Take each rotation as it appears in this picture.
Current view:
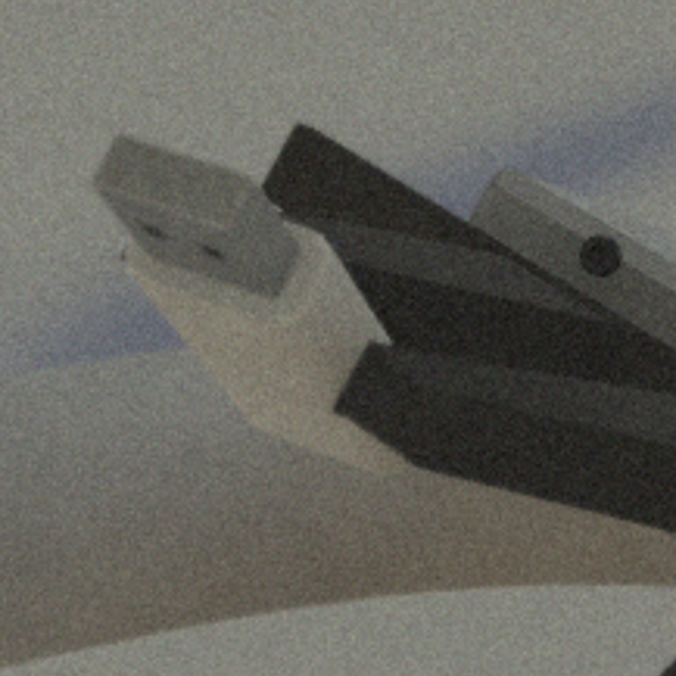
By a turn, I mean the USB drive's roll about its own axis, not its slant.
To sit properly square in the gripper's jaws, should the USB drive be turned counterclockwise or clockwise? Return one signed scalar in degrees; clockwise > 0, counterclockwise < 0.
13
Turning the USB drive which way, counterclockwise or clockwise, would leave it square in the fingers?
Clockwise
